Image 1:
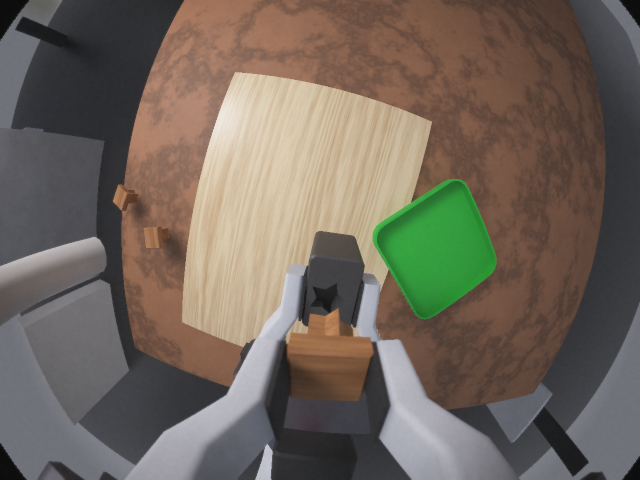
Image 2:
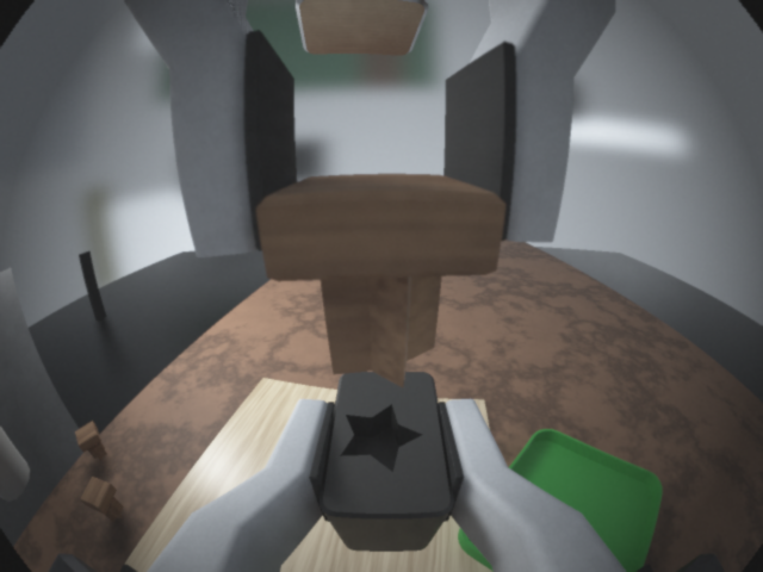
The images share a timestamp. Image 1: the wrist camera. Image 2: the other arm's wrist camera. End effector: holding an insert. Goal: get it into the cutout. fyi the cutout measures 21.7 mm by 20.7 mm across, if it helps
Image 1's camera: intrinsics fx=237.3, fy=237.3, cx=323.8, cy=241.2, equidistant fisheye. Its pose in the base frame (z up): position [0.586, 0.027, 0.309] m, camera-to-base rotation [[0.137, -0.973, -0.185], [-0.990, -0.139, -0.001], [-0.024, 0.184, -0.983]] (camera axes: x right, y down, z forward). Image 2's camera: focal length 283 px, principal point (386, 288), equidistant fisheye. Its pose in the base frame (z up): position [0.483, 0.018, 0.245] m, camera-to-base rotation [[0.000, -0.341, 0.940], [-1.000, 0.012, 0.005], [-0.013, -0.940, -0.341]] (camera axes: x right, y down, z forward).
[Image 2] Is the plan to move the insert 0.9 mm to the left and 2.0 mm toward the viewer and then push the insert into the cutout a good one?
No. Turn the insert 4 deg clockwise, as seen from its back end. Then make that move, and guide it straight in.
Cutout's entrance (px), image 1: (327, 298)
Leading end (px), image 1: (328, 326)
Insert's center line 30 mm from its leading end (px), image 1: (327, 376)
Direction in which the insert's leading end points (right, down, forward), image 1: [0.03, -0.31, 0.95]
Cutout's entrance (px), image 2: (378, 435)
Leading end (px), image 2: (380, 350)
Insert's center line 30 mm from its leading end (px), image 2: (378, 193)
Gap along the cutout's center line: 27.2 mm
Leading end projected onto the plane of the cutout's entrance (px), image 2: (381, 429)
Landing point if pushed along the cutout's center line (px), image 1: (329, 296)

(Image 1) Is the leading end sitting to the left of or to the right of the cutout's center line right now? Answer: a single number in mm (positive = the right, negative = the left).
+1.0

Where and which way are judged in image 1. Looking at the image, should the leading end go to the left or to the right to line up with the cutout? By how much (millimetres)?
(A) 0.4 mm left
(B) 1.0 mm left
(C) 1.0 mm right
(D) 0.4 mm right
B
